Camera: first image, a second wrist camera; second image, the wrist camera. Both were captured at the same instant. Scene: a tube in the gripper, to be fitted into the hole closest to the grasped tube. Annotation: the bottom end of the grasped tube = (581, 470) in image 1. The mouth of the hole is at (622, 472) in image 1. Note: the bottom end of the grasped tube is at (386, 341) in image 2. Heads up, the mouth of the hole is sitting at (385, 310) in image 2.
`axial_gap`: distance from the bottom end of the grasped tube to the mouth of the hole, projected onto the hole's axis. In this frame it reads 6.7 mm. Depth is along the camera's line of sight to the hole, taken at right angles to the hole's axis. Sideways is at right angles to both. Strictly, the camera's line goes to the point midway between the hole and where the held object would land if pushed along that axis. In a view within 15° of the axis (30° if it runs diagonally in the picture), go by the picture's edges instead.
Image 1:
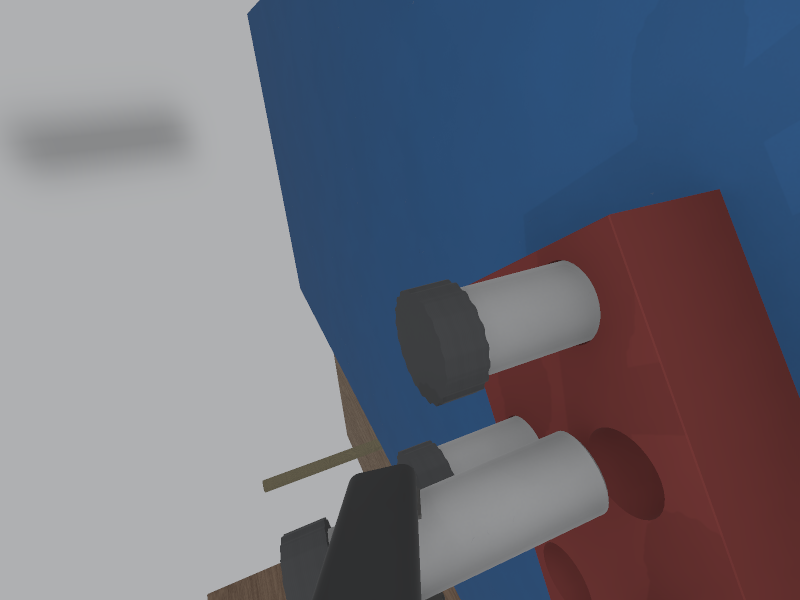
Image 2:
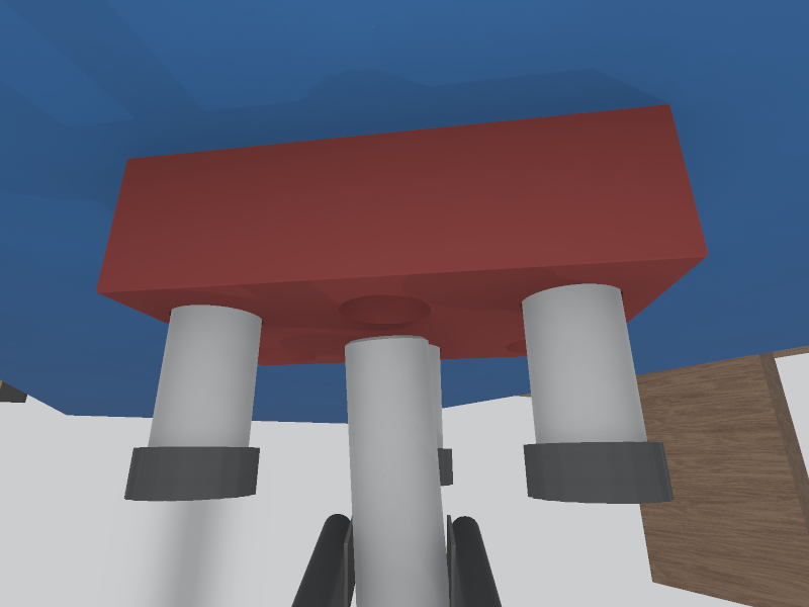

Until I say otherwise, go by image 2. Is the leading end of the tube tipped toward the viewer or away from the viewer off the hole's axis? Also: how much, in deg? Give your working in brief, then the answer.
If it were straight, the tube would be seen about 76° from end-on
It's seen about 83° from end-on
Its tail end leans 83 - 76 = 7° away from the viewer, so its leading end points toward the viewer
=> toward, 7 degrees

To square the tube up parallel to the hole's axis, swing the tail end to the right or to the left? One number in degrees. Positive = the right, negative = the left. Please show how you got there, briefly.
Leading end at (386, 341)
50 mm back along its center line: (397, 511)
If it were straight, that would be at (385, 516)
The difference has a component of 12.5 px to the right
At about 3.51 px/mm, that's 12.5 / 3.51 = 3.6 mm
Its tail end leans asin(3.6 / 50) = 4° that way, so its leading end points to the left
=> -4

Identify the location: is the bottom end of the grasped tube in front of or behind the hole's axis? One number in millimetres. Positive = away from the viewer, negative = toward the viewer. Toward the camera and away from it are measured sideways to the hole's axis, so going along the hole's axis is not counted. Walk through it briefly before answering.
Image 2: leading end at (386, 341), hole at (385, 310)
Image 1: leading end at (581, 470), hole at (622, 472)
Let g be the gap along the axis, d the offset away from image 2's camera, and s the offset to the right in image 2
s ≈ 0.5 mm
In image 2 it looks 9.5 mm out along the axis: 0.95 g + 0.31 d = 9.5
In image 1 it looks -5.5 mm across the axis (down is positive): -0.59 d + 0.81 s = -5.5
Solving: g = 6.7 mm, d = 10.0 mm
=> 10.0

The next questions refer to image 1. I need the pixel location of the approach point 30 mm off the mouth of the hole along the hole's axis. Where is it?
(541, 511)

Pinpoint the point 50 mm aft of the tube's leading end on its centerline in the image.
(437, 535)

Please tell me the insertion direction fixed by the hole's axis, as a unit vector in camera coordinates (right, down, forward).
[0.92, -0.24, 0.32]

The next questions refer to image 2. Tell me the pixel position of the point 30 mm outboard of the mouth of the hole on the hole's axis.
(384, 414)

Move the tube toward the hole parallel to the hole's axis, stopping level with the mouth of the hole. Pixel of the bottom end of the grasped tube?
(386, 320)

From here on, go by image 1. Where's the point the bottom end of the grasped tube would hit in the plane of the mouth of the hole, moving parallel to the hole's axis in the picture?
(597, 462)
